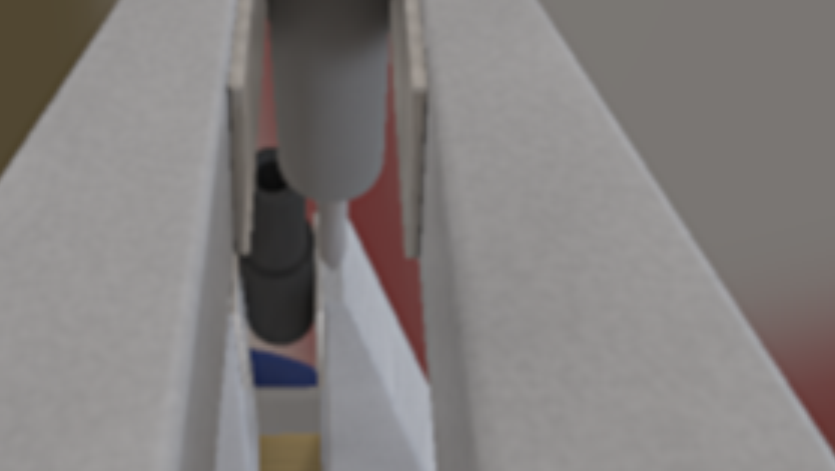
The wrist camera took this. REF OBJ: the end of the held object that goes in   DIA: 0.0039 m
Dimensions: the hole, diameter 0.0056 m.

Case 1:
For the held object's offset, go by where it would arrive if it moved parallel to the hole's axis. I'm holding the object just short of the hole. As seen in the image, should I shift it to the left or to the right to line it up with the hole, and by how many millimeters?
To the left, 8.3 mm

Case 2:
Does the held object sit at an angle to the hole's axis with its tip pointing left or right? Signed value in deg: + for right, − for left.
+0.6

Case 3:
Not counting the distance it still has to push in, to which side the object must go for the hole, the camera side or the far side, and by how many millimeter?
To the far side, 16.1 mm.
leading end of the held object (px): (332, 268)
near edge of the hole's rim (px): (272, 191)
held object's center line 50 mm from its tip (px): (329, 82)
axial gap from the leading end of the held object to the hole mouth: 2.9 mm
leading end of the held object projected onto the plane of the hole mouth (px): (332, 277)
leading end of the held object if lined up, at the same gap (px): (271, 165)
